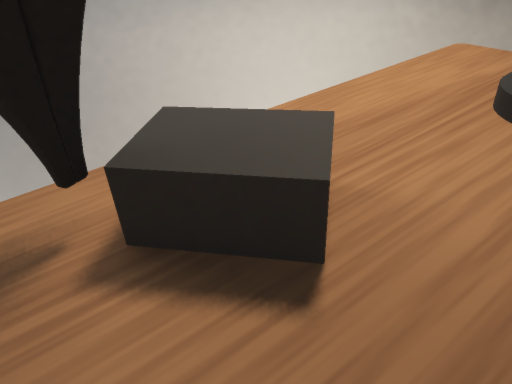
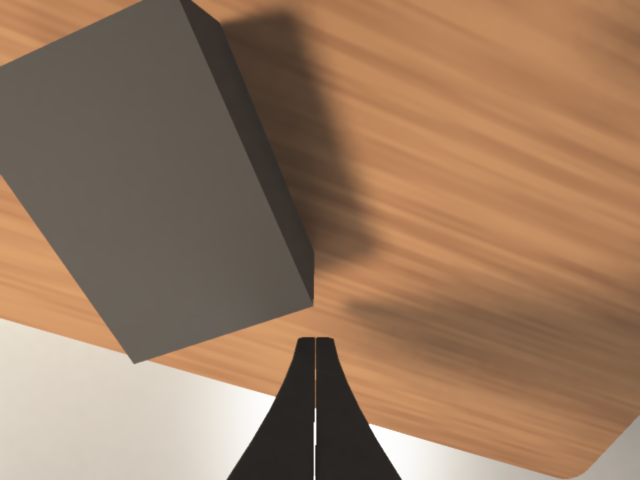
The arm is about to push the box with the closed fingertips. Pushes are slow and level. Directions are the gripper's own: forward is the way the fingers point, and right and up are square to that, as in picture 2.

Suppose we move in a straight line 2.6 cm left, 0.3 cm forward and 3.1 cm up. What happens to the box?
It slides along with almost no turn.
